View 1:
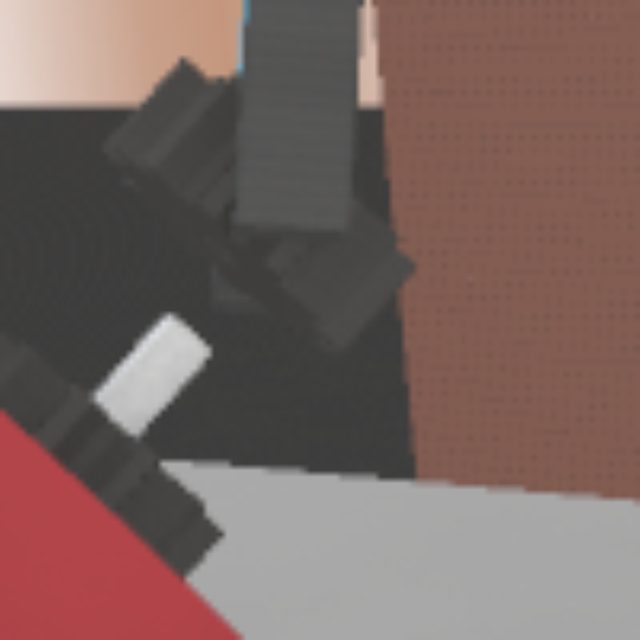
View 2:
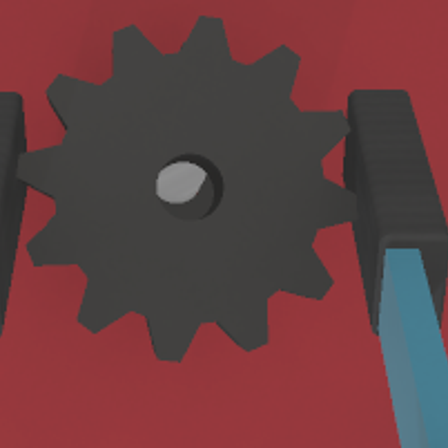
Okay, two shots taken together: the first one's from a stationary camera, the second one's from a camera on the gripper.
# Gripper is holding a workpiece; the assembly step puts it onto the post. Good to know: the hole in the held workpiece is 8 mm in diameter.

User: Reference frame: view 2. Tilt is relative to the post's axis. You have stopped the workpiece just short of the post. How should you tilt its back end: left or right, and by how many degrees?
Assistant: Left, 2°
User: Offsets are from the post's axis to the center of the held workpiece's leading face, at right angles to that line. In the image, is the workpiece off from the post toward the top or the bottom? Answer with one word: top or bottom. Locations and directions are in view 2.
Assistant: bottom
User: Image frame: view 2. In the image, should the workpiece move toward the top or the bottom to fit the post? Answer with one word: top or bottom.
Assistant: top
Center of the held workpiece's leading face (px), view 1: [220, 251]
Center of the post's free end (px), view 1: [188, 334]
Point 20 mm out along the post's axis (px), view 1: [290, 220]
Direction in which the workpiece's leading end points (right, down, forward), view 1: [-0.66, 0.75, -0.08]
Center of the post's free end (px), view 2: [178, 168]
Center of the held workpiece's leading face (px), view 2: [183, 193]
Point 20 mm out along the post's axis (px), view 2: [181, 156]
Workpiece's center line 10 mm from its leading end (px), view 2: [187, 189]
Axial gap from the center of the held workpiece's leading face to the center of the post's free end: 10.8 mm
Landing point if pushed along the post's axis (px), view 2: [181, 197]
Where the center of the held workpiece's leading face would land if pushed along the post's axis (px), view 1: [165, 313]
